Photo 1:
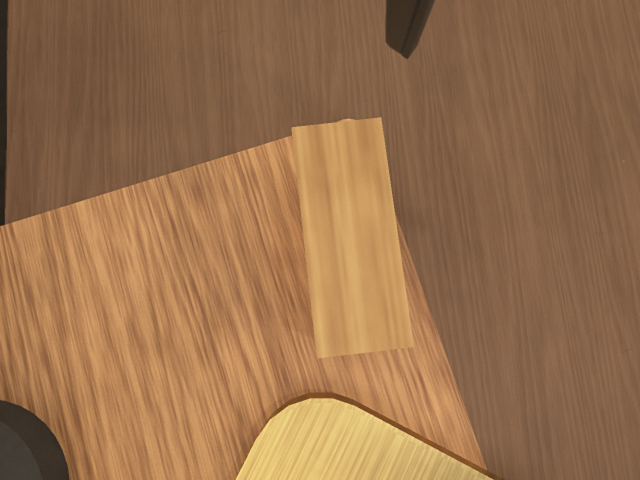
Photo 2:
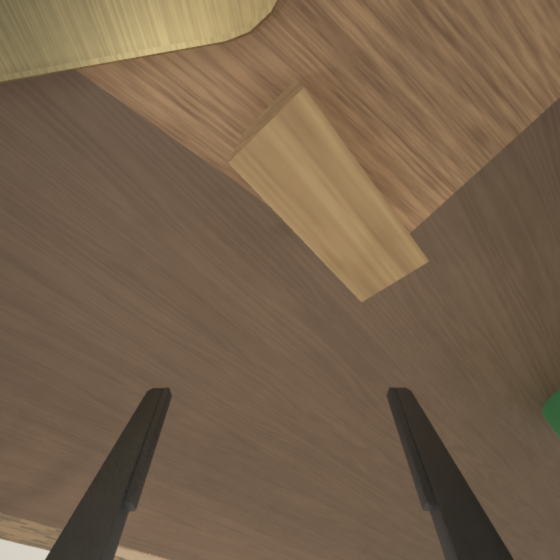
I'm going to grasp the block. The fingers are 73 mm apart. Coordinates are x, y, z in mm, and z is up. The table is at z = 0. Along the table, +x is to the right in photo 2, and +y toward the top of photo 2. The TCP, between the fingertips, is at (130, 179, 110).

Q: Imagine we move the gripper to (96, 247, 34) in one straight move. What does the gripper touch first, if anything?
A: The block

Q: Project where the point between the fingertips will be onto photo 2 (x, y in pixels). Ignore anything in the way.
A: (195, 129)

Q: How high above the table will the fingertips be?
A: 34 mm
